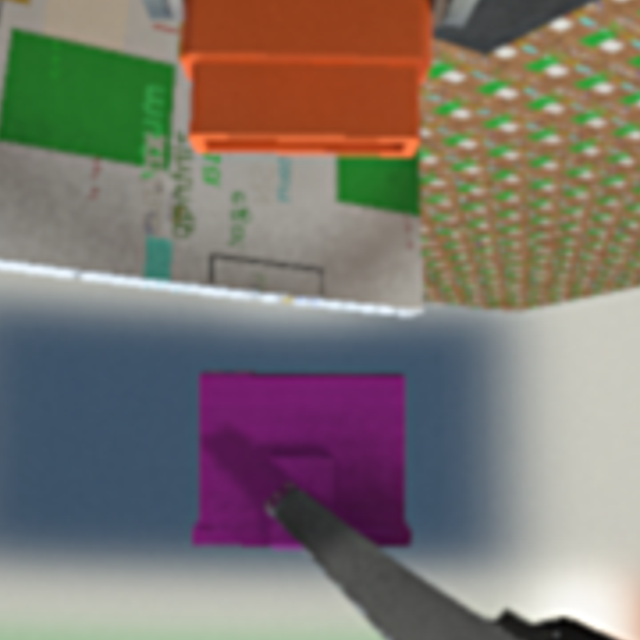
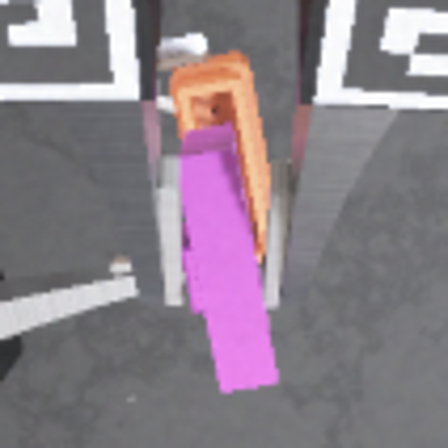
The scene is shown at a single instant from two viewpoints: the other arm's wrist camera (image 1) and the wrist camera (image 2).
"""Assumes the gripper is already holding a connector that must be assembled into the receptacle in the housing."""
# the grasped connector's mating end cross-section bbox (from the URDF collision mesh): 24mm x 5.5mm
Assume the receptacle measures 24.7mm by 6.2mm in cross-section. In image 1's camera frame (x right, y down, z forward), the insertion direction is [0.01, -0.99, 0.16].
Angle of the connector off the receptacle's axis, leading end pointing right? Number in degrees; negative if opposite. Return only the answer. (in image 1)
0

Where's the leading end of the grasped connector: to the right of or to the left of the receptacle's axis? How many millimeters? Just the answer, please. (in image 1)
Right, 0.1 mm

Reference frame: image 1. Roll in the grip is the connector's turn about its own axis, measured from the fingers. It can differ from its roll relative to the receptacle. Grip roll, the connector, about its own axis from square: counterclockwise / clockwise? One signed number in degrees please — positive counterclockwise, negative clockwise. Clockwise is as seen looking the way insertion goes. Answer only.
12

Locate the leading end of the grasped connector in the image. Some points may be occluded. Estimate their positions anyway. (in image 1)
(302, 373)

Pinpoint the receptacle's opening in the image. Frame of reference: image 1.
(304, 145)

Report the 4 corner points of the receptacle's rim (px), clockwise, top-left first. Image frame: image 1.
(201, 138), (408, 141), (402, 153), (206, 150)

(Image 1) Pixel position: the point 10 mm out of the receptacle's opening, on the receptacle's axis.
(303, 227)

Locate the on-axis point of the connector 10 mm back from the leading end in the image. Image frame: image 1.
(302, 457)

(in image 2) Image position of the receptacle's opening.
(226, 176)

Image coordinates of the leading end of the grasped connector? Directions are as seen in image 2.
(226, 223)

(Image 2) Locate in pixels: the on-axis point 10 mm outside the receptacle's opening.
(226, 191)

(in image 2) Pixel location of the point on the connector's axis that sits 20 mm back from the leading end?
(227, 273)

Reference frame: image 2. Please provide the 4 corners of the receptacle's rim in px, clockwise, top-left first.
(188, 97), (232, 89), (262, 252), (220, 259)

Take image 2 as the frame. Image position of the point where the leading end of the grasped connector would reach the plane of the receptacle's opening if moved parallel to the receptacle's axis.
(226, 175)

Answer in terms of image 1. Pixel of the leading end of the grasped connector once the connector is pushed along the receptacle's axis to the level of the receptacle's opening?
(305, 146)
